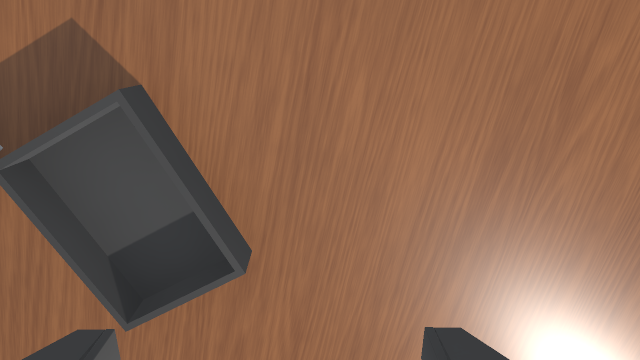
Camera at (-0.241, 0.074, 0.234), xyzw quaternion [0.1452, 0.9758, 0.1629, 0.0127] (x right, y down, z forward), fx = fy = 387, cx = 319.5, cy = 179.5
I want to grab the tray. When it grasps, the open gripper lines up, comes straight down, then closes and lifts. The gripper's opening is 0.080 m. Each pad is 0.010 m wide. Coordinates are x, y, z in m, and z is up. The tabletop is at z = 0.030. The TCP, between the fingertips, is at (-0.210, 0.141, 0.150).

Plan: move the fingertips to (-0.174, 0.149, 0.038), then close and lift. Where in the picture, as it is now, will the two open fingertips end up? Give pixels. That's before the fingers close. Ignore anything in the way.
(160, 224) and (306, 224)

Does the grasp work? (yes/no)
yes
